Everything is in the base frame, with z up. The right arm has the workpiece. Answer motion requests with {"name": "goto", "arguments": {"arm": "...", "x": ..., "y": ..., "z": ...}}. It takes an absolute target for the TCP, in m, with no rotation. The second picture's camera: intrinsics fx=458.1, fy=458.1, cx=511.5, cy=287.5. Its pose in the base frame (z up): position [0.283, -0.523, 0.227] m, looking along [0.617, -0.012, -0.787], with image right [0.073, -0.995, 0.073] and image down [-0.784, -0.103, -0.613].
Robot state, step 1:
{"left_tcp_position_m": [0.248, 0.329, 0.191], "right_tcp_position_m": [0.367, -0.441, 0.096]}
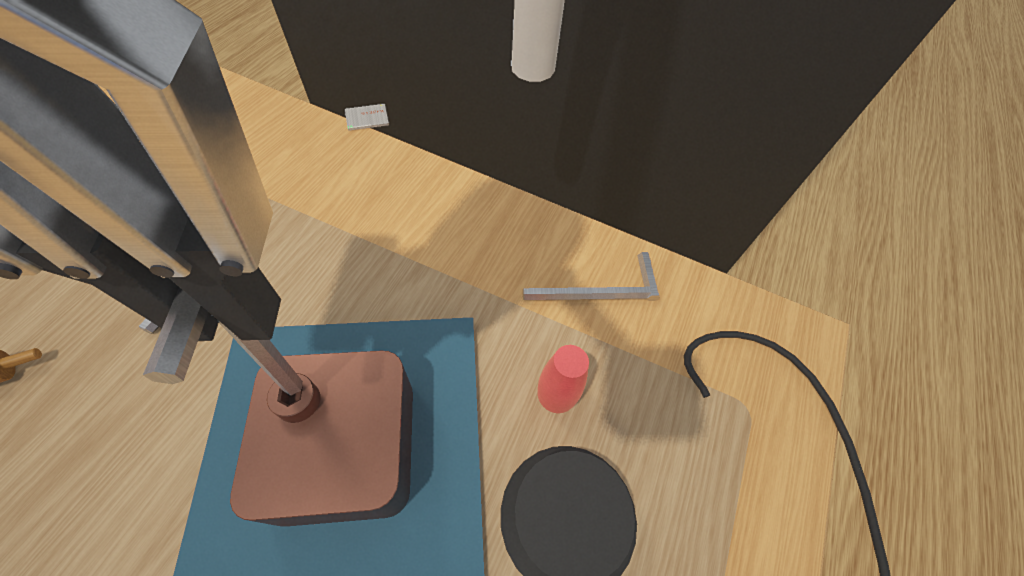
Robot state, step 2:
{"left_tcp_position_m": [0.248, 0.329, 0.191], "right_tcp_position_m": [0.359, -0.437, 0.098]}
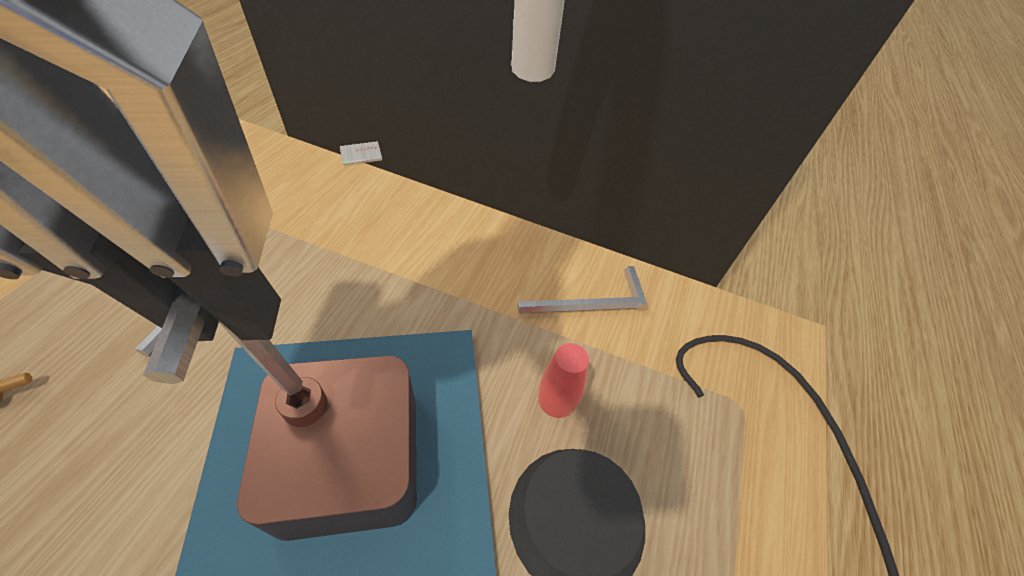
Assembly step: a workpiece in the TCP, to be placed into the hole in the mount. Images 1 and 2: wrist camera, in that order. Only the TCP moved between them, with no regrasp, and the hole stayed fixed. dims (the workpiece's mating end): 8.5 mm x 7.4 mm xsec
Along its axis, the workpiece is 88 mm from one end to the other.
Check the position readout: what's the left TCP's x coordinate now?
0.248 m

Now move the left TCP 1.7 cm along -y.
{"name": "goto", "arguments": {"arm": "left", "x": 0.248, "y": 0.312, "z": 0.191}}
